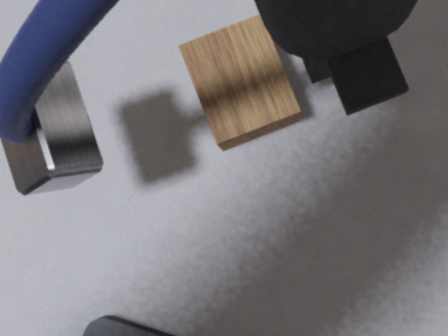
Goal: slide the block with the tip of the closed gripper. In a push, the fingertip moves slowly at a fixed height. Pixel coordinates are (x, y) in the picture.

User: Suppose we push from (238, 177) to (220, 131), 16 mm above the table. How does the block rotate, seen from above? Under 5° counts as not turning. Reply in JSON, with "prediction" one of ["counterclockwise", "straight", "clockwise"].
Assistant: {"prediction": "clockwise"}
